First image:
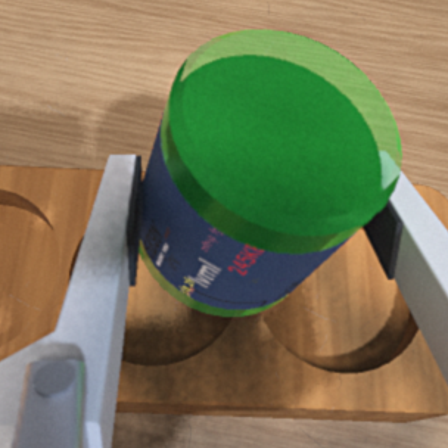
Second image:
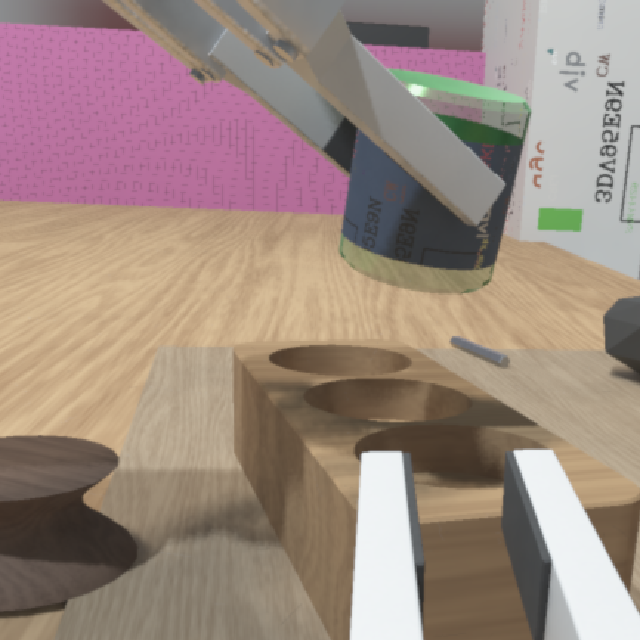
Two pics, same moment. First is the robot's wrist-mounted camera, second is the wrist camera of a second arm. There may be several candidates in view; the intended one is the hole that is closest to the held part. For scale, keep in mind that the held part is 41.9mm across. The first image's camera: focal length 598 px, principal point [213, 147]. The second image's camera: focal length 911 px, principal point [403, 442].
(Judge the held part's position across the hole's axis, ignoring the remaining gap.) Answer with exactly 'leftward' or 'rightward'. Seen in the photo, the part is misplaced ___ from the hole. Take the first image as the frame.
rightward
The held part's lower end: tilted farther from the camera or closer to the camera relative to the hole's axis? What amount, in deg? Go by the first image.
4 deg closer
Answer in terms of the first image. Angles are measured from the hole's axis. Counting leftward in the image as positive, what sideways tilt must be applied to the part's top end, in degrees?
12°
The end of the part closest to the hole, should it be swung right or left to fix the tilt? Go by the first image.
It should be swung right.
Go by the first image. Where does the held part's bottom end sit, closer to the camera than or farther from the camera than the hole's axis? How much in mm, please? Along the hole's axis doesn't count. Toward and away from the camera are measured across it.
1 mm closer
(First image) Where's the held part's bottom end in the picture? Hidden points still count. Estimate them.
[222, 229]
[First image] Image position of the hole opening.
[156, 275]
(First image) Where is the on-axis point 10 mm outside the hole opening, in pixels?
[154, 264]
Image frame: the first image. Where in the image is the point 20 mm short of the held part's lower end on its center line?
[246, 190]
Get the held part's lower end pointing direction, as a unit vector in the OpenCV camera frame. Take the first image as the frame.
[-0.24, 0.52, 0.82]
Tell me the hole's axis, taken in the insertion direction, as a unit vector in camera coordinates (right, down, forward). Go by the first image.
[-0.04, 0.47, 0.88]
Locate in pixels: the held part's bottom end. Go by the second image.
[414, 269]
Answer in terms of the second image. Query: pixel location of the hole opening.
[388, 397]
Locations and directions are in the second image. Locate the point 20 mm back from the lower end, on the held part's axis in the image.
[428, 195]
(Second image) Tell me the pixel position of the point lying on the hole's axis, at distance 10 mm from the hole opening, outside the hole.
[389, 365]
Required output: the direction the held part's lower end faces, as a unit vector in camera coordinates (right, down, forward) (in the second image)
[-0.18, 0.88, 0.45]
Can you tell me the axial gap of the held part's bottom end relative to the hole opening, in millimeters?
40
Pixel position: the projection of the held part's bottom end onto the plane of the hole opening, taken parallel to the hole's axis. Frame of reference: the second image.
[407, 413]
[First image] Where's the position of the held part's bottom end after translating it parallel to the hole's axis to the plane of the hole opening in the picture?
[214, 277]
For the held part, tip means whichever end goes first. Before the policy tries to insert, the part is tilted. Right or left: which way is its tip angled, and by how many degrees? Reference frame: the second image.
Left, 8 degrees
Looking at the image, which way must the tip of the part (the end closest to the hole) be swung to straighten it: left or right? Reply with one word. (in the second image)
right
